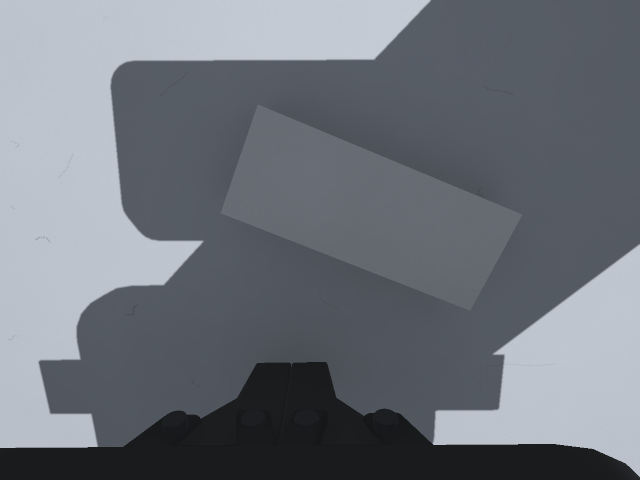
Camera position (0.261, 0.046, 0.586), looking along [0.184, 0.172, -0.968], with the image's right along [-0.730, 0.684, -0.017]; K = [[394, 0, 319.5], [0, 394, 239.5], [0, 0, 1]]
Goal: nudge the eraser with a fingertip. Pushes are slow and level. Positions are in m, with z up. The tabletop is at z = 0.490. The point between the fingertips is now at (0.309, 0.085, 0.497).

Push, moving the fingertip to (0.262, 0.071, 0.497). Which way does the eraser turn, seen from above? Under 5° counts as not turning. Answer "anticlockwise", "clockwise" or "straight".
anticlockwise
